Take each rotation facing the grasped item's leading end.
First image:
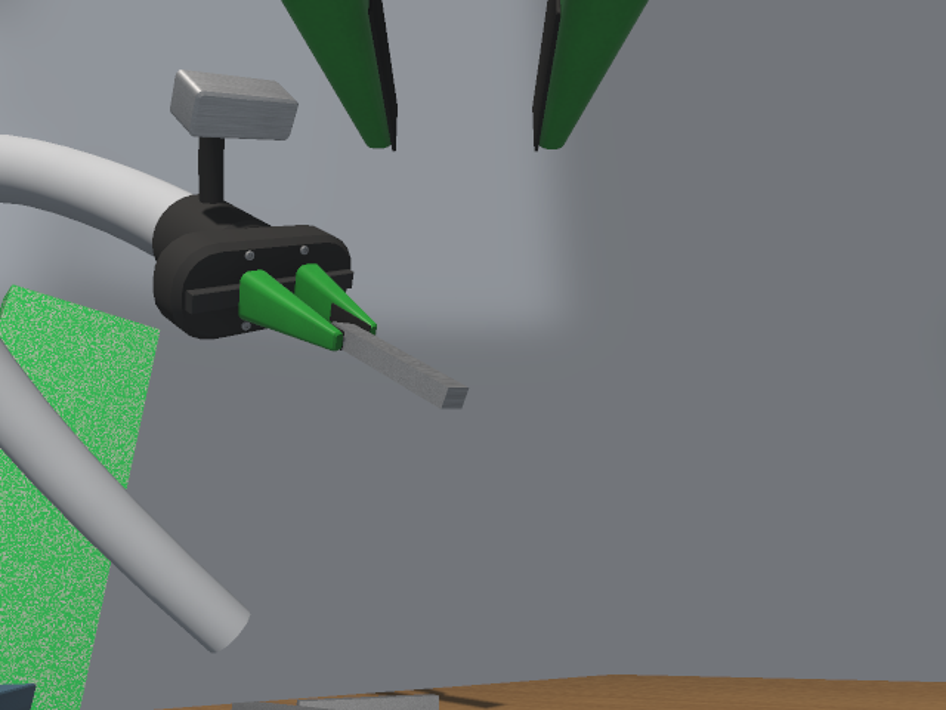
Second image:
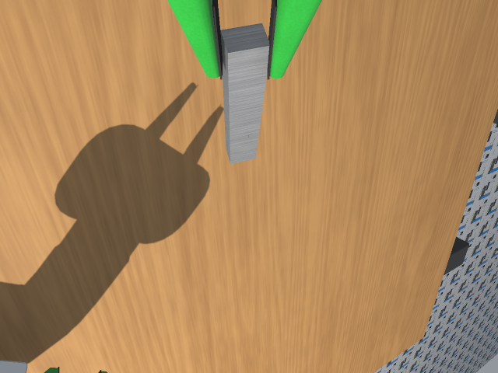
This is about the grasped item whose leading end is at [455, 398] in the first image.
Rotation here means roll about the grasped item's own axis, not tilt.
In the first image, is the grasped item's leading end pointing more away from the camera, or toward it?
Toward
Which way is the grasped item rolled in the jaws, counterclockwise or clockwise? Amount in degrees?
15.0° clockwise
